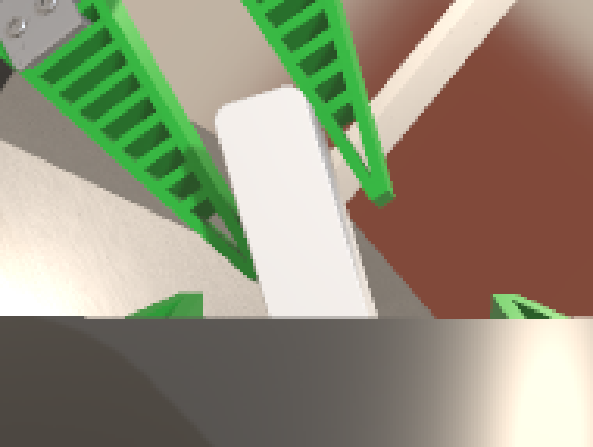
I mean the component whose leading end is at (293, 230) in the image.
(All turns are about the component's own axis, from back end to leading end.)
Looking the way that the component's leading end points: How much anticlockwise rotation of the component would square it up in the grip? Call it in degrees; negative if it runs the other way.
-17
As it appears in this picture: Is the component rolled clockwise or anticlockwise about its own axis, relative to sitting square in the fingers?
clockwise
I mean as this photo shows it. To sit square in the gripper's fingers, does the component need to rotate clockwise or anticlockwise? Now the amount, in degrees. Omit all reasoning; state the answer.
17 degrees anticlockwise
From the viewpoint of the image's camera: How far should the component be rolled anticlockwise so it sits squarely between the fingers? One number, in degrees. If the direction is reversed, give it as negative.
17
